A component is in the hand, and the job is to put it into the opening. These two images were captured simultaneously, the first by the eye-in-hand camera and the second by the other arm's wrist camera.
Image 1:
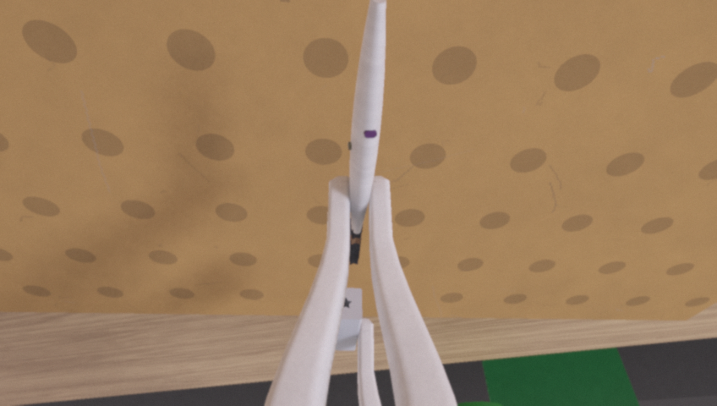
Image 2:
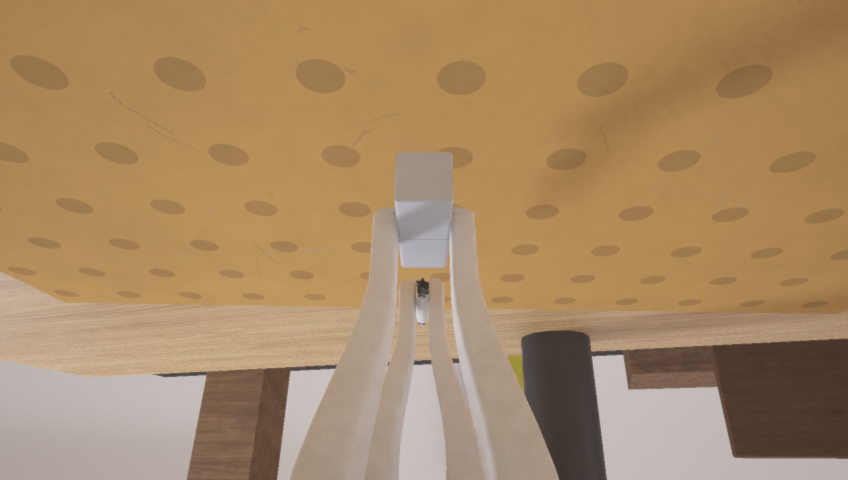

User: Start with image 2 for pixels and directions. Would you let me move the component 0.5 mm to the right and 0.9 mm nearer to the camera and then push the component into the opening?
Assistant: No. Swing the component's tail end 9 degrees nearer to the camera, pivoting on its tip. Roll it 8 degrees clockwise, as seen from its tail end. Then make that move, and push it straight in.
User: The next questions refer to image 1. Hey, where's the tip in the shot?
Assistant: x=352, y=260
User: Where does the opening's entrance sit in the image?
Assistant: x=345, y=303
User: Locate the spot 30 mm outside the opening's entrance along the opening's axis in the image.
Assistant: x=351, y=258
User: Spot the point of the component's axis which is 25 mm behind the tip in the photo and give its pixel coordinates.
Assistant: x=359, y=196
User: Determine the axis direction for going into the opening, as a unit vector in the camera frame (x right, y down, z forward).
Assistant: [-0.08, 0.60, 0.79]
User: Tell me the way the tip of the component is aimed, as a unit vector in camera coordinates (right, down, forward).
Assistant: [-0.07, 0.72, 0.69]
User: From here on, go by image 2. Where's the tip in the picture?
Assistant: x=422, y=283
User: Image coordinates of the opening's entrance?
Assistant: x=423, y=246
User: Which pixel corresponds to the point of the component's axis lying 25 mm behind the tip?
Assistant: x=422, y=299
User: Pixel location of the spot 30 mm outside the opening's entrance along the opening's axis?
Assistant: x=423, y=289
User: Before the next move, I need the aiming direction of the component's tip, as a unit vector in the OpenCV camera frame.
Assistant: [-0.01, -0.30, -0.95]
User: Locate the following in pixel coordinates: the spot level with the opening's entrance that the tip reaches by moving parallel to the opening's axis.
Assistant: x=421, y=243
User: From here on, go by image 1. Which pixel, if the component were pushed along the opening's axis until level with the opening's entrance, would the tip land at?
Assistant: x=347, y=300
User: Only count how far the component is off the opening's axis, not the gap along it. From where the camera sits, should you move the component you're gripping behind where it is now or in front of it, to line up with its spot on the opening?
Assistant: In front
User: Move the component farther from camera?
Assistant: No
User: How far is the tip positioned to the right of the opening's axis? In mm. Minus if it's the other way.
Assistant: 0.5
